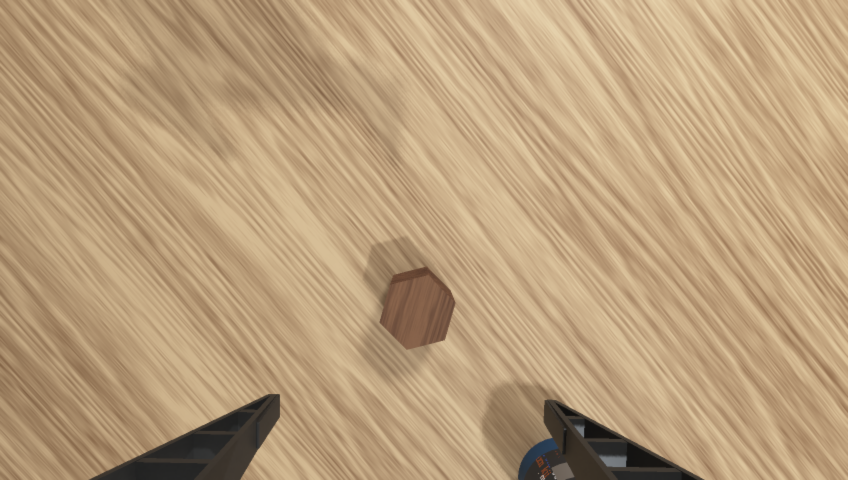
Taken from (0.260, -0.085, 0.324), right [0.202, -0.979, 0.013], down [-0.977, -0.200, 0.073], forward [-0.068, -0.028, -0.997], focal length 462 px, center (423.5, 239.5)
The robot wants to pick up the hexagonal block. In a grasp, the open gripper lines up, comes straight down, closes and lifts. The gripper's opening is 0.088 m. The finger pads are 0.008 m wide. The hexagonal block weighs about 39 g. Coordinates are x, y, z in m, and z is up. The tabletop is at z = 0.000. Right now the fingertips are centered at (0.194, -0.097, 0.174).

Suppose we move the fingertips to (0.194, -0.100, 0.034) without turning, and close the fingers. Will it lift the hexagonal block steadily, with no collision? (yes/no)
yes
